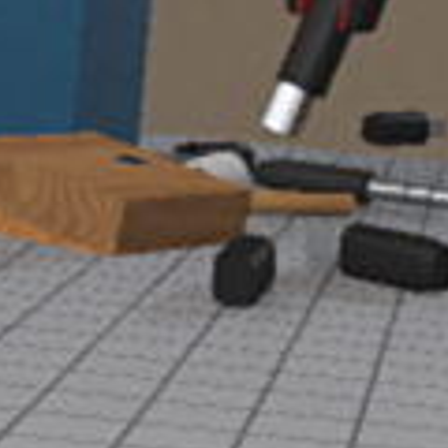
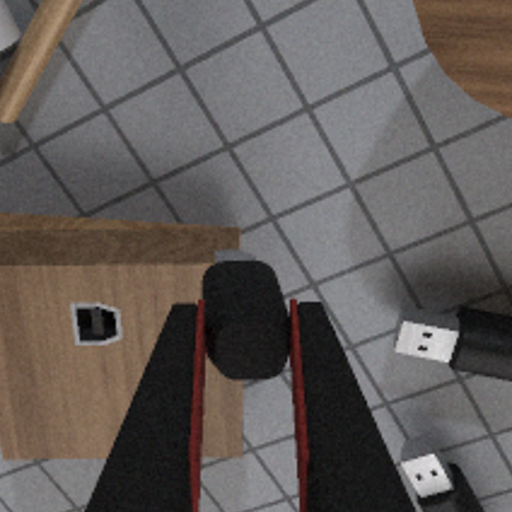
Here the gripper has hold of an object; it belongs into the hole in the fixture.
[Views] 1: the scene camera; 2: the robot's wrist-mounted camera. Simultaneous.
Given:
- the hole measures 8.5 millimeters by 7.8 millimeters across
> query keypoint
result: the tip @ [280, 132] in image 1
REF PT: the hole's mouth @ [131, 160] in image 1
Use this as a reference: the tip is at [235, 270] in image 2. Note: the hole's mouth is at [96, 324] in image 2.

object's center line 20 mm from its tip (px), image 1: [312, 61]
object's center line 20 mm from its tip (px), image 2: [242, 306]
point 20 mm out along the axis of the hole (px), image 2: [84, 385]
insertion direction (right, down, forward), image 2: [-0.01, -0.59, 0.81]
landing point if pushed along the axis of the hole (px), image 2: [235, 230]
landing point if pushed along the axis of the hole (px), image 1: [269, 187]

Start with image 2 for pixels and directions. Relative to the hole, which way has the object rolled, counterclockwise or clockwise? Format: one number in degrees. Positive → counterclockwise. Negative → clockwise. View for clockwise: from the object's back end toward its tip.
0

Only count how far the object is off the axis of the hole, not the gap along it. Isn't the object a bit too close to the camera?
Yes

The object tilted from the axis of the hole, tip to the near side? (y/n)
no

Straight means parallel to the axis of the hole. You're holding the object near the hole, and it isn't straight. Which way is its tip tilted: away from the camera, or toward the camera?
away
